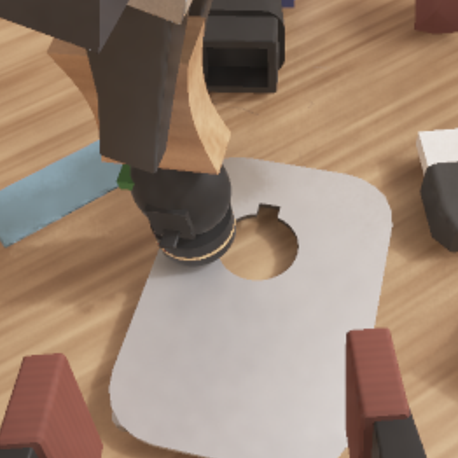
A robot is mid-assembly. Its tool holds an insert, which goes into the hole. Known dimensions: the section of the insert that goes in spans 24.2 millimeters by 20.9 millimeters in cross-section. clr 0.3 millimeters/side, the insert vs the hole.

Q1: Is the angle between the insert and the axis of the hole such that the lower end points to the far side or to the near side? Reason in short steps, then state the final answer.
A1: Lower end at [197, 234]
30 mm back along its center line: [170, 159]
If it were straight, that would be at [182, 154]
The difference has a component of 3.1 px to the near side
At about 3.38 px/mm, that's 3.1 / 3.38 = 0.9 mm
Its top leans asin(0.9 / 30) = 2° that way, so its lower end points to the far side
Answer: Far side
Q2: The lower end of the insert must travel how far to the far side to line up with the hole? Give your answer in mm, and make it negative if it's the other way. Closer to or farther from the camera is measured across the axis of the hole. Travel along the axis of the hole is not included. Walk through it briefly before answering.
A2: Lower end at [197, 234], hole at [258, 246]
Gap along the axis ≈ 2.2 mm
Pushed straight in, it lands at [198, 238]
Its miss has a component of 14.2 px to the far side
Scale that way ≈ 3.1 px/mm
Offset = 14.2 / 3.1 = 4.6 mm
Answer: -4.6
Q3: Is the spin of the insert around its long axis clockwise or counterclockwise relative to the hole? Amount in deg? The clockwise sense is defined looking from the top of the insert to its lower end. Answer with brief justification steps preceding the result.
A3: Across its lower end, its midline runs from [162, 229] to [233, 238]
Matched to the hole, that would run from [162, 229] to [233, 239]
So it's rolled about 1° counterclockwise
Answer: 1° counterclockwise
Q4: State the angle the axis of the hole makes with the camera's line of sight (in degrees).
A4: 35
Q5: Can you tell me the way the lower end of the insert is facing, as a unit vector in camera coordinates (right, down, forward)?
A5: [0.10, 0.45, 0.89]
